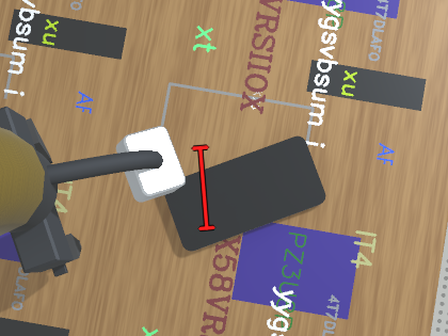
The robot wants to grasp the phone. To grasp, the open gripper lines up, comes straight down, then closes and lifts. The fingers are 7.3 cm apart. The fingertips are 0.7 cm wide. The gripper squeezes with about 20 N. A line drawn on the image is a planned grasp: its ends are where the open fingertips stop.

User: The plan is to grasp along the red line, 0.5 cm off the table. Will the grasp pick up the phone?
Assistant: No.
